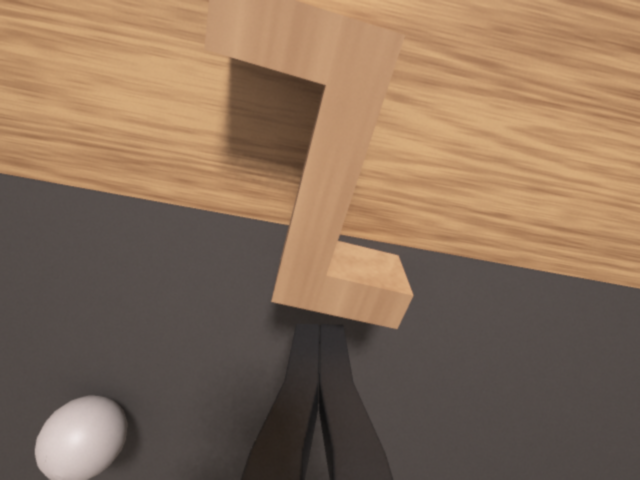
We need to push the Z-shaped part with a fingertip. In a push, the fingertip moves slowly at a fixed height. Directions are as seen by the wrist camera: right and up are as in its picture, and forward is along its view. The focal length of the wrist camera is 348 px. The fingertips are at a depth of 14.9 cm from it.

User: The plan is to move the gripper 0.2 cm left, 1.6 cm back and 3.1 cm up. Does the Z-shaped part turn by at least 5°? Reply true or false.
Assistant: false
